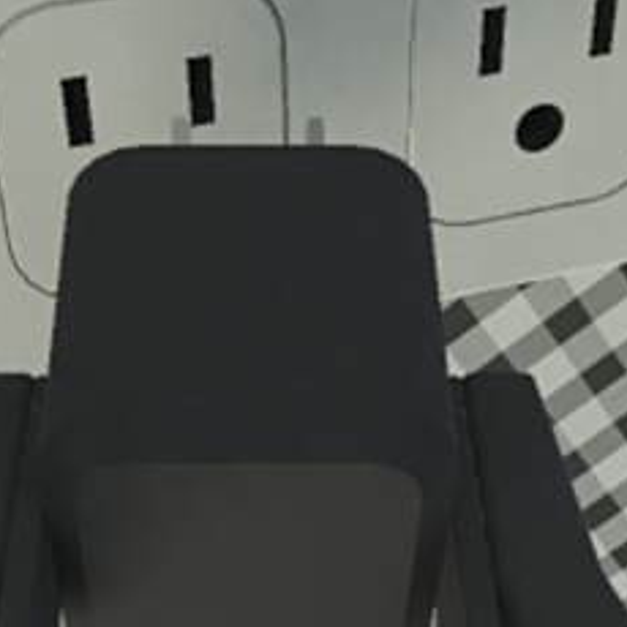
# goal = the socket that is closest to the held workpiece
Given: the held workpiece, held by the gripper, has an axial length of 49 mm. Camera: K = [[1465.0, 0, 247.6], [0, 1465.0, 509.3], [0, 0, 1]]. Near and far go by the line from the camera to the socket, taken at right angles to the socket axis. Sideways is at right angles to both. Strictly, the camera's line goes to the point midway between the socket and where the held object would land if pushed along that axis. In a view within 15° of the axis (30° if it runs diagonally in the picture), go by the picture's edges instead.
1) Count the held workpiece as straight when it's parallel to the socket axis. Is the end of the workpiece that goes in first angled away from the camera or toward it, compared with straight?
toward
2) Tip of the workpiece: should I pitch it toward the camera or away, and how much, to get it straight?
Away, 4.3°
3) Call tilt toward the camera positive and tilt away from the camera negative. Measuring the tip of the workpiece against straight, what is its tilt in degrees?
+4.3°
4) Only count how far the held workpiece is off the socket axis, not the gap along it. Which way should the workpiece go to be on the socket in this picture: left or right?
left
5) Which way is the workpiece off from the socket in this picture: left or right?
right
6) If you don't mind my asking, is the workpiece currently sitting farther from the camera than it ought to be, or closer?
farther
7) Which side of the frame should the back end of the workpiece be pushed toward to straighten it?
Right
